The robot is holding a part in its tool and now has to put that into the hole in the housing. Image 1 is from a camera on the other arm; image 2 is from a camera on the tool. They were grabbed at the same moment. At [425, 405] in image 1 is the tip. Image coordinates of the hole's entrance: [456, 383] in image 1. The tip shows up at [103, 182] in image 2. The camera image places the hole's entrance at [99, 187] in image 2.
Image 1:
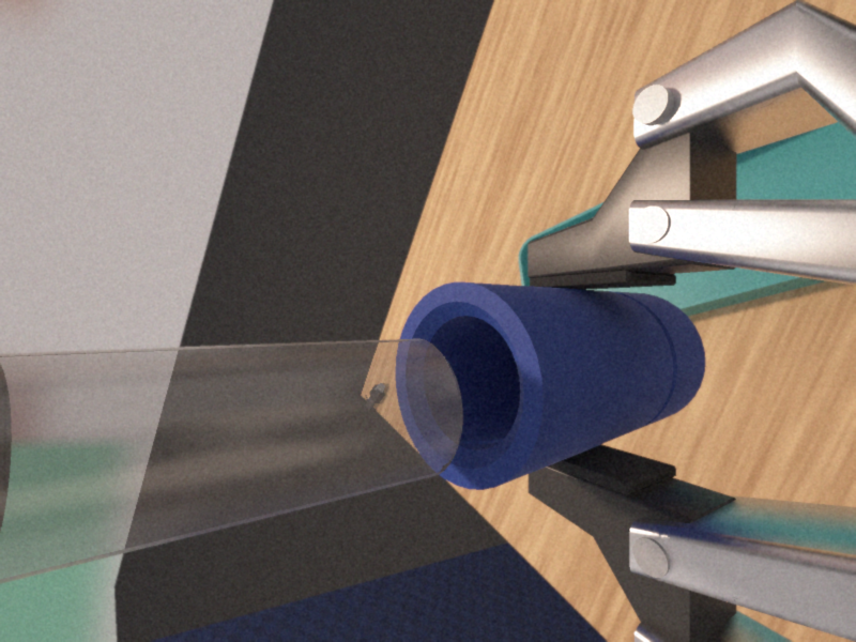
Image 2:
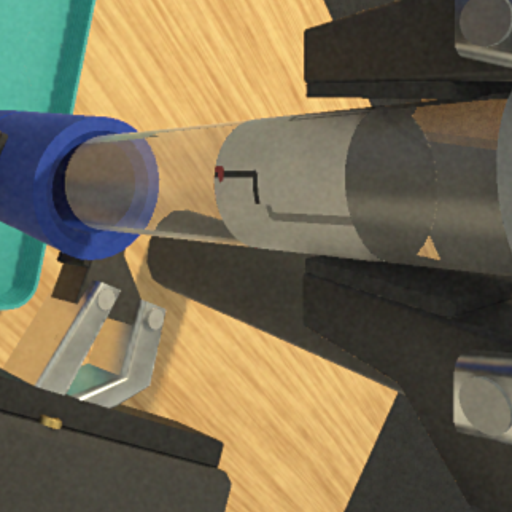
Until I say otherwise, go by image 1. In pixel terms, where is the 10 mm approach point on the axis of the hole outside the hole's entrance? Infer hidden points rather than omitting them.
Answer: [398, 392]

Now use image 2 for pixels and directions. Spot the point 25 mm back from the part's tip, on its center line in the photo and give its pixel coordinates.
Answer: [186, 182]

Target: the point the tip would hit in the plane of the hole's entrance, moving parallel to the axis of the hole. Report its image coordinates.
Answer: [91, 179]

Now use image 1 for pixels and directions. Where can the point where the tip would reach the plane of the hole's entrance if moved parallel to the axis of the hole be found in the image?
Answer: [452, 400]

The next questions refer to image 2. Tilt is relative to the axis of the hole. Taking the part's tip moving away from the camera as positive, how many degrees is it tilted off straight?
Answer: -2°

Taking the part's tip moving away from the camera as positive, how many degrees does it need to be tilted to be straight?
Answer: 2°

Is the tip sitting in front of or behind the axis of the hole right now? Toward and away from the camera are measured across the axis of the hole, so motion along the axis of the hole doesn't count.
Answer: in front

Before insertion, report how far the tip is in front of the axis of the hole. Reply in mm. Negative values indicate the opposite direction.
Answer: 2.2

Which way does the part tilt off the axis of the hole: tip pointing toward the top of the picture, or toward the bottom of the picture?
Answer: down

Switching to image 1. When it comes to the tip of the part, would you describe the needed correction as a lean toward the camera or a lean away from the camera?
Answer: Away
